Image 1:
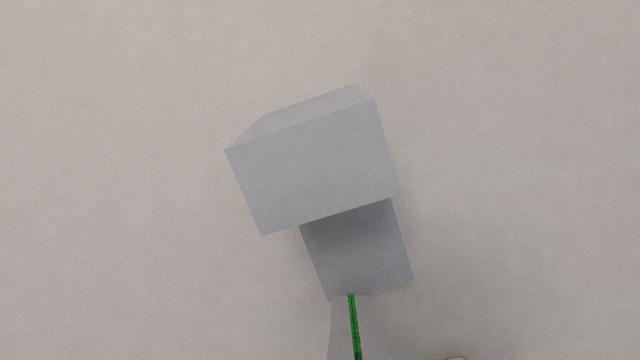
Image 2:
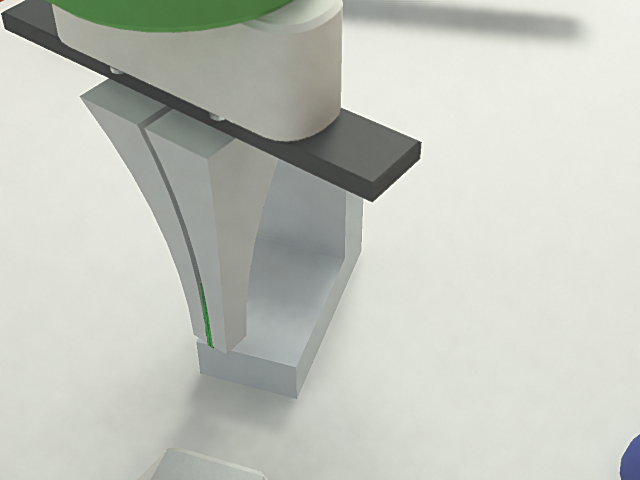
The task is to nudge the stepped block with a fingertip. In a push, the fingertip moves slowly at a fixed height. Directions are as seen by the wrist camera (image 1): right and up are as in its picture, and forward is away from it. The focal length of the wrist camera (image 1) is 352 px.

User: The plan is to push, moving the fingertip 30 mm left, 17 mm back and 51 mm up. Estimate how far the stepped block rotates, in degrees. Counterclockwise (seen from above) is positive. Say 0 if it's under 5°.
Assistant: -21

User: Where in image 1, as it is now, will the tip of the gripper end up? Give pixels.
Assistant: (263, 168)

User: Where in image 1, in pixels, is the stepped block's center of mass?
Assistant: (331, 180)

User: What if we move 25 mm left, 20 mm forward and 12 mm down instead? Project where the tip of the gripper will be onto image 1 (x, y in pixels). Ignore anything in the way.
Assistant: (288, 314)

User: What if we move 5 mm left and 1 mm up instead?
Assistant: (336, 300)
